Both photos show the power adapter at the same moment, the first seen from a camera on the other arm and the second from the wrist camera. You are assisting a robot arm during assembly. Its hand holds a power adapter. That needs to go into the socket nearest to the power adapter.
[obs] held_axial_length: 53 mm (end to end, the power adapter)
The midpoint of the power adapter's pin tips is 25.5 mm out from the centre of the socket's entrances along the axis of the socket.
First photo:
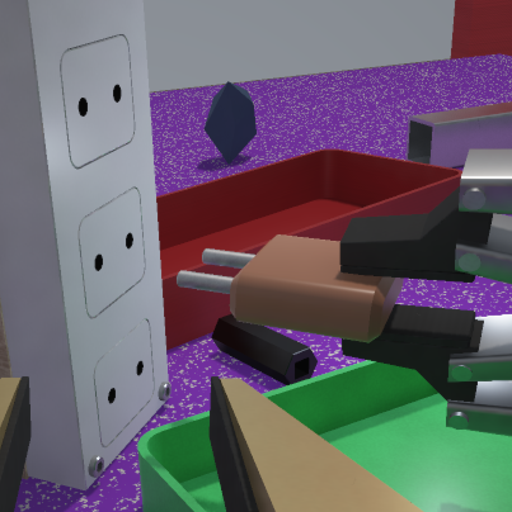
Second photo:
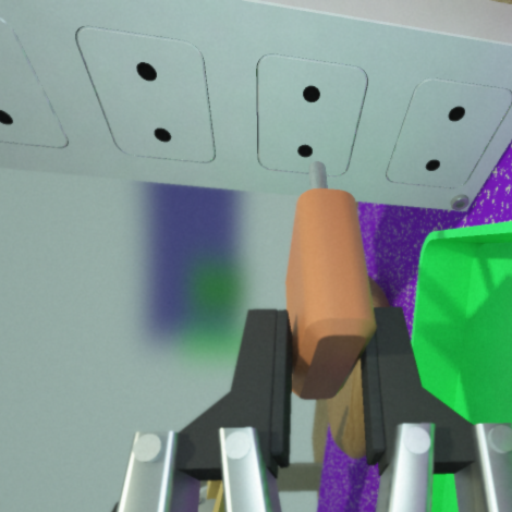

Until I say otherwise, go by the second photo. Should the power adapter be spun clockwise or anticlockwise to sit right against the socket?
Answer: anticlockwise
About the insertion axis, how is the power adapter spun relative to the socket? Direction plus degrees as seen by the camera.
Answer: CW 2°
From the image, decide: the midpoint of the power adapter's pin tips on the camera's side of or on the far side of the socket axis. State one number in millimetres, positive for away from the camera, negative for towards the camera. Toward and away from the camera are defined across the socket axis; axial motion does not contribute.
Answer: 2.9
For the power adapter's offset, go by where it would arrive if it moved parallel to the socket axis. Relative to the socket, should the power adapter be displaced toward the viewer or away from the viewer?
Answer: Toward the viewer
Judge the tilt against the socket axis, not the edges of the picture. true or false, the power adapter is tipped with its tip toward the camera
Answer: false
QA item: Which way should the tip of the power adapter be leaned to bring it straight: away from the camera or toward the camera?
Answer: The tip should be leaned 2° toward the camera.
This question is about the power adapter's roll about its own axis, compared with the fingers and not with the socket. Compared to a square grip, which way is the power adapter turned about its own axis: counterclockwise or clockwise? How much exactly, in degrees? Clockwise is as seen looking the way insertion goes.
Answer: Clockwise, 10°
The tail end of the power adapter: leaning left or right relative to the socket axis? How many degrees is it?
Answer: Right, 3°
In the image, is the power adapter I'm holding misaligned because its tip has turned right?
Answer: No
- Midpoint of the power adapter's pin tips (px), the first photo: [191, 266]
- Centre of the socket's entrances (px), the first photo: [114, 251]
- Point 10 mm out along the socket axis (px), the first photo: [145, 254]
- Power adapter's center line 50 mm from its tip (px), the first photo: [380, 292]
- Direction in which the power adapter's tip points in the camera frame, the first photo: [-0.89, -0.16, 0.42]
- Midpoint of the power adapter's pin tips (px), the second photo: [311, 195]
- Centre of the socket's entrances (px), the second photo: [308, 124]
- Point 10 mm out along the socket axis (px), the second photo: [308, 147]
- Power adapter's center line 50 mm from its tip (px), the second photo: [326, 359]
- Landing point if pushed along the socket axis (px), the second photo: [311, 133]
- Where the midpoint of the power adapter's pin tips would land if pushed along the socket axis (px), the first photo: [110, 258]
